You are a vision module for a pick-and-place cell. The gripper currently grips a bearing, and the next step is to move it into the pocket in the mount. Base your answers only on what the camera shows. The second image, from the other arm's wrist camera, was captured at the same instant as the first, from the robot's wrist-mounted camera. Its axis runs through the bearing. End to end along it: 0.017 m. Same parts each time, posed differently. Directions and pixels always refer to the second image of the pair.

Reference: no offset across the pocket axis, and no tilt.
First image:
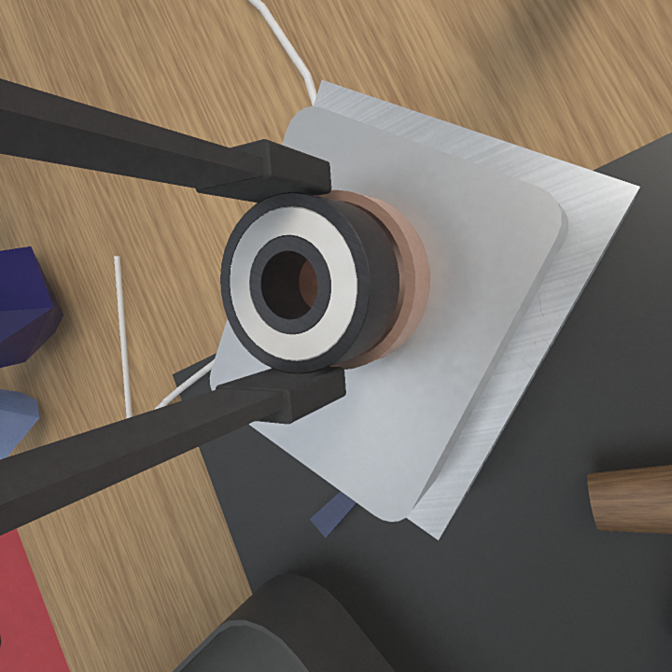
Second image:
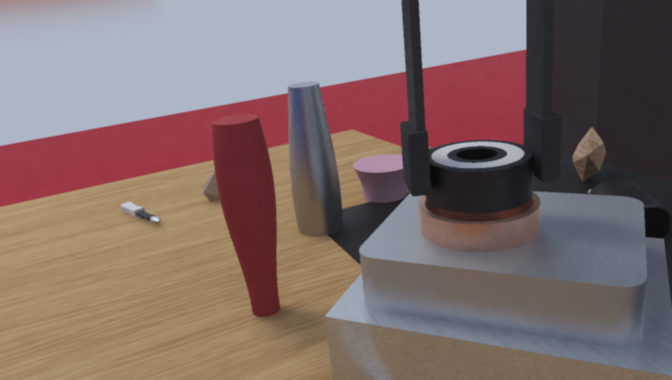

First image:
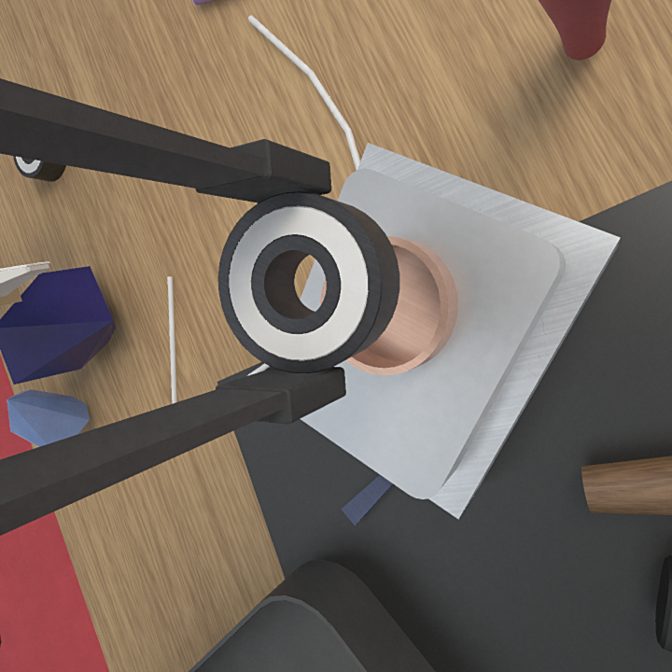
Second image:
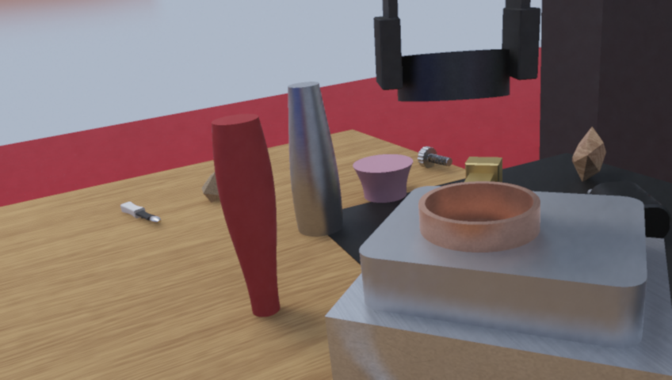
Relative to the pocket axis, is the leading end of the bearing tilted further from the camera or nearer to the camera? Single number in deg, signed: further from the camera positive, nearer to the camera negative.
-9

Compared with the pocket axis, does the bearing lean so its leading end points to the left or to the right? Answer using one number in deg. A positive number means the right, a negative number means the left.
-1
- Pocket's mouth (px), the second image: (477, 200)
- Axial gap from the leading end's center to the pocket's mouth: 43.2 mm

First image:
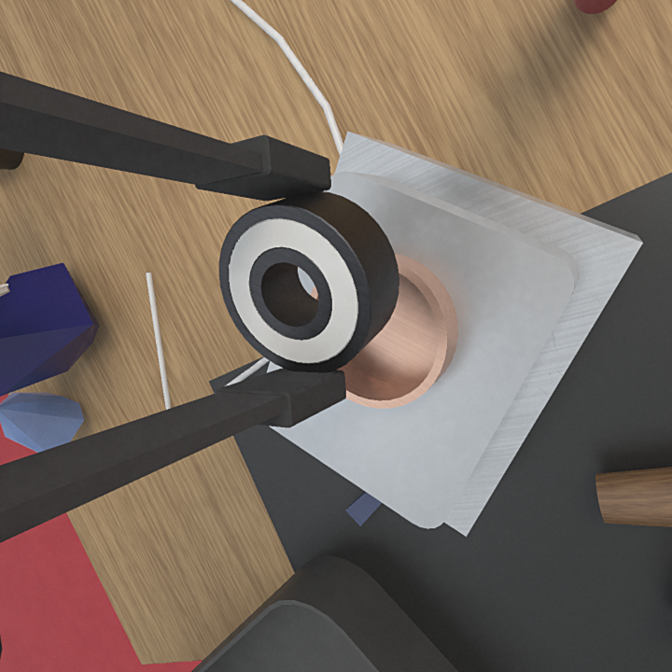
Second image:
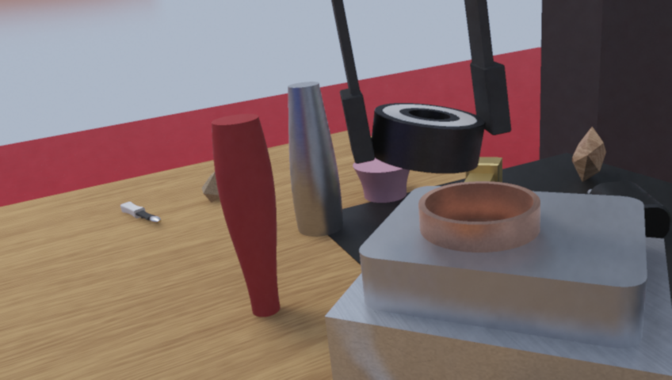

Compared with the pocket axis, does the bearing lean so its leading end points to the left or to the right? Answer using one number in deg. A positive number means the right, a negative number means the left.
-11
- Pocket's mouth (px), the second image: (477, 200)
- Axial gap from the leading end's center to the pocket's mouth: 21.9 mm

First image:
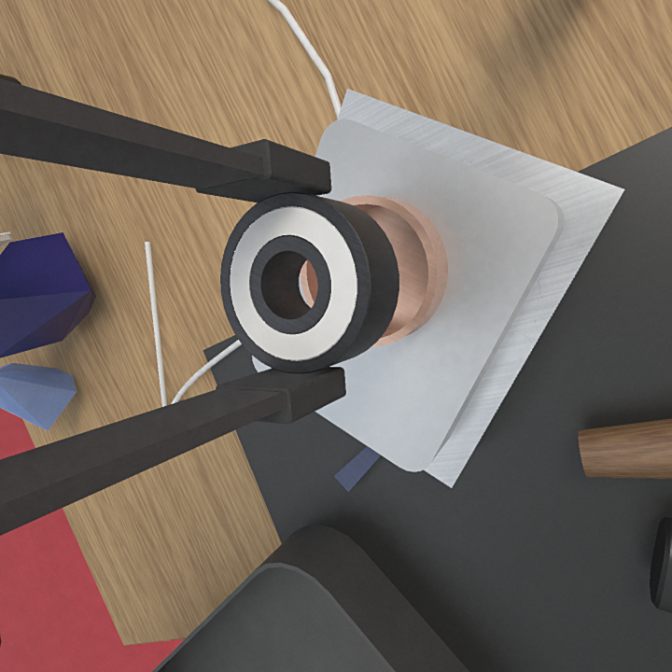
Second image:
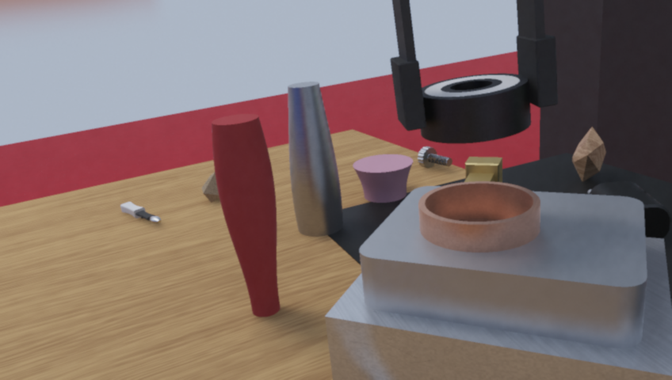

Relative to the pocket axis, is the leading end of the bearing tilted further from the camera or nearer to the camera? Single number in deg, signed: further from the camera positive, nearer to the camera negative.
1

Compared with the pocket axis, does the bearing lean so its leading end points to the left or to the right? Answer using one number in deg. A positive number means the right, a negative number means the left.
3
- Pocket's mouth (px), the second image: (477, 200)
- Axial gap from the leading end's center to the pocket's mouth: 30.3 mm

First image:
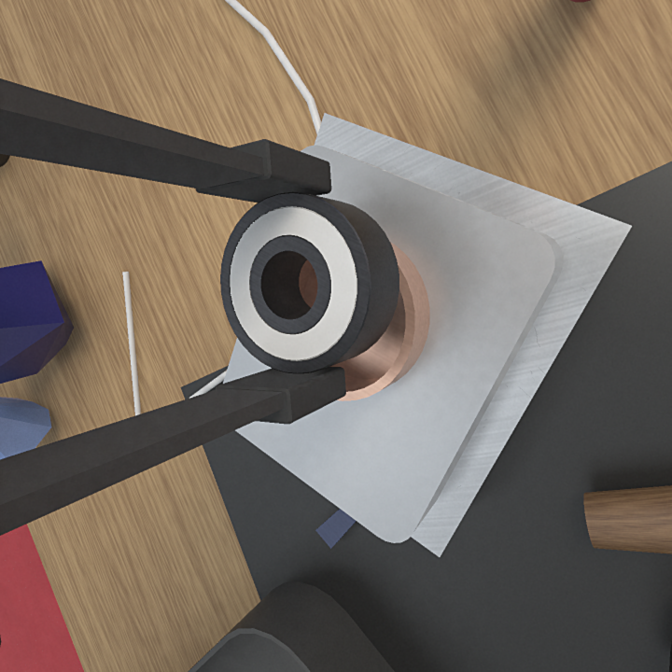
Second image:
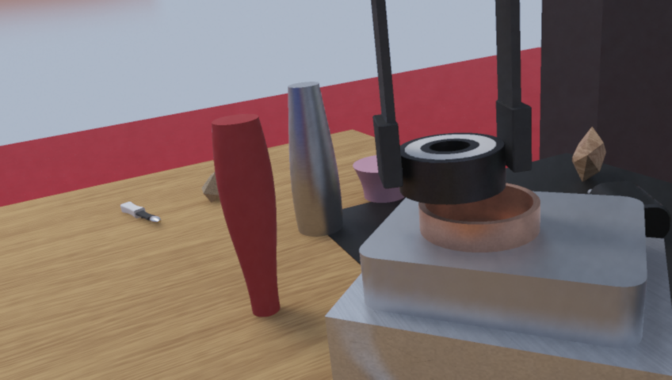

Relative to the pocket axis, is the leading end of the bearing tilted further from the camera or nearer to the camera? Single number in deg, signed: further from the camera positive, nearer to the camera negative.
0

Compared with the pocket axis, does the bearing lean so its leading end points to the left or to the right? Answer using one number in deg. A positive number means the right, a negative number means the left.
1
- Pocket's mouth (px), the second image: (477, 200)
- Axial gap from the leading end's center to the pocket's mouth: 7.1 mm
